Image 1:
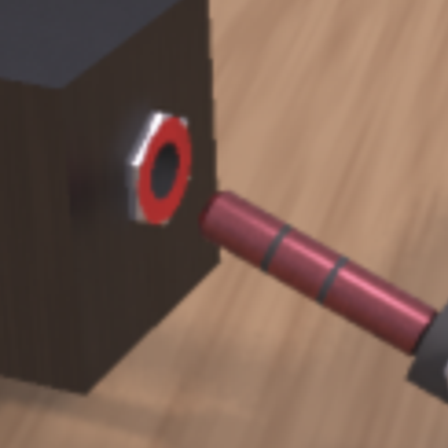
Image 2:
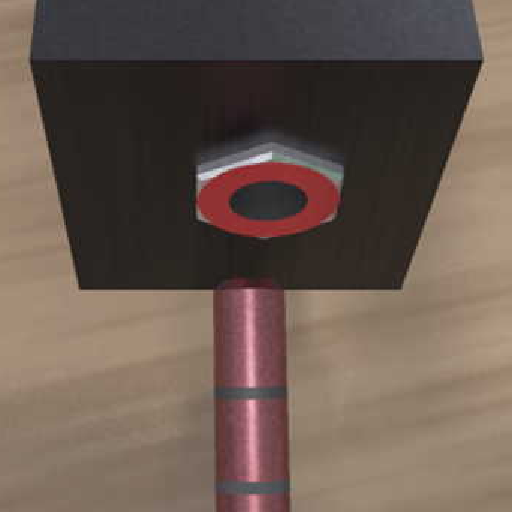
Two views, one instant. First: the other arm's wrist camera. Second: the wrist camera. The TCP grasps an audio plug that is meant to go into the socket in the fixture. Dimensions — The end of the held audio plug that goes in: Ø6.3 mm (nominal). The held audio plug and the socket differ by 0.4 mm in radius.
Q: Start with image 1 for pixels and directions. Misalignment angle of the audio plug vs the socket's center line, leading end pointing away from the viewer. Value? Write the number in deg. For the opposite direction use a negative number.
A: -12
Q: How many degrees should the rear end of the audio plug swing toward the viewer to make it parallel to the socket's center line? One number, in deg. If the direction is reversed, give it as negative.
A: 12
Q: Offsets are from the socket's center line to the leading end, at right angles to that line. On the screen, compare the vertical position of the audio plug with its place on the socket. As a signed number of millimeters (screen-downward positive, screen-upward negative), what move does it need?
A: -3.4 mm
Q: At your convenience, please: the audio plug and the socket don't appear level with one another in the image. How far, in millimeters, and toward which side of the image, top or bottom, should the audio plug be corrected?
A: Toward the top, 3.4 mm
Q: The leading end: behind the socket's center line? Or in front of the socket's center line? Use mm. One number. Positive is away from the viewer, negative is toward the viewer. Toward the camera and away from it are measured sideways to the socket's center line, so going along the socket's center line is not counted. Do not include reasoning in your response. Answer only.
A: -0.1
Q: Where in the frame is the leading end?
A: (207, 209)
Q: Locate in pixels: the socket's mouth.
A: (164, 170)
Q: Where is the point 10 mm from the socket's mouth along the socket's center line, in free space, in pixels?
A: (241, 186)
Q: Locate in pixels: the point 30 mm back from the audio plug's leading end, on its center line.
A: (431, 337)
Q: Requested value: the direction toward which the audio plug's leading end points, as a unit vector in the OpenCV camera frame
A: [-0.87, -0.49, 0.10]
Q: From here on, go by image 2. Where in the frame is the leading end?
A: (248, 281)
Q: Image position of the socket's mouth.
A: (268, 201)
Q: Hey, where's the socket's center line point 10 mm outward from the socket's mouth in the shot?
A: (272, 304)
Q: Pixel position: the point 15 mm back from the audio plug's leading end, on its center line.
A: (252, 459)
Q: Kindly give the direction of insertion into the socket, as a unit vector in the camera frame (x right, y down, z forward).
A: [0.00, -0.83, 0.56]
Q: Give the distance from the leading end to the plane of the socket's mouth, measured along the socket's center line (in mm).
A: 6.4 mm
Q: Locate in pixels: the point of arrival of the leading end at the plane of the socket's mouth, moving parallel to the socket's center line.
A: (246, 217)
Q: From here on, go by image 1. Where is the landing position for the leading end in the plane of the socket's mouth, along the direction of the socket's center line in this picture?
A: (158, 199)
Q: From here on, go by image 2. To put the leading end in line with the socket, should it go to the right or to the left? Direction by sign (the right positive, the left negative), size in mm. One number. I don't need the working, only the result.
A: 2.0
